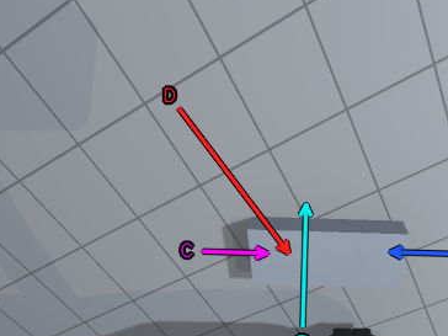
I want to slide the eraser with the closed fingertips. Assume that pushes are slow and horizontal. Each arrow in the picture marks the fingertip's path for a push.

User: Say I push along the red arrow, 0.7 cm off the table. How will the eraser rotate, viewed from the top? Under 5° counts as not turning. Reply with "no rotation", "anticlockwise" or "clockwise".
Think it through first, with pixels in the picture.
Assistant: The push goes from (179, 109) to (288, 252).
In the picture, it goes mostly down.
The center of mass is at (327, 252).
The push's line passes left of the center of mass.
Pushing down, left of the center of mass, turns it counterclockwise.
Answer: anticlockwise
